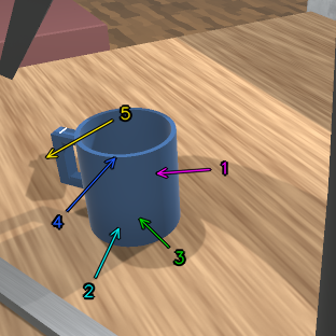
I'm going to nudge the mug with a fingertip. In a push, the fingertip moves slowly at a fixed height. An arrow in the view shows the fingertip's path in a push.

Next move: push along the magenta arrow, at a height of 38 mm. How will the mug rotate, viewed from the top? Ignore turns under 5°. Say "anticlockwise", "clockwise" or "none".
none
